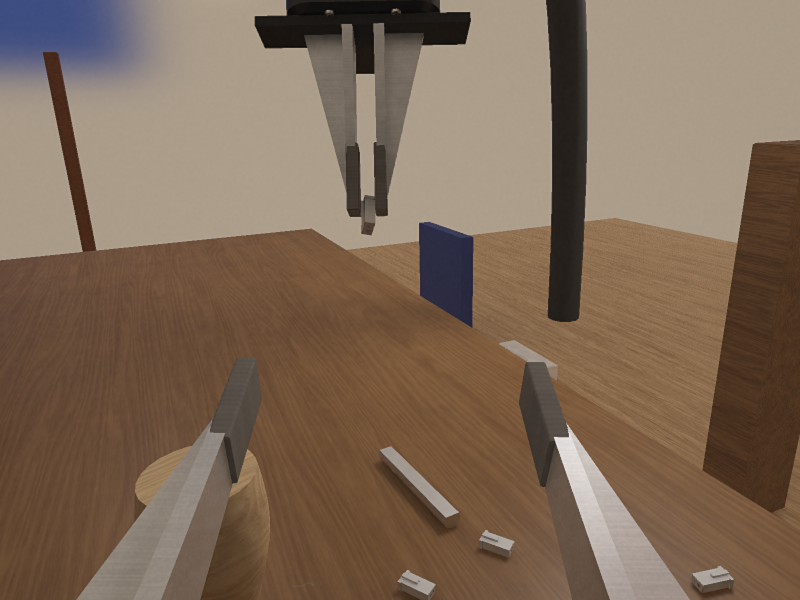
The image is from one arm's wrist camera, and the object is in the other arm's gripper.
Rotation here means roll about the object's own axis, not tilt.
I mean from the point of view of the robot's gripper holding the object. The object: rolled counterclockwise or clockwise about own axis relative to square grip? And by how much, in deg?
Counterclockwise, 15.3°
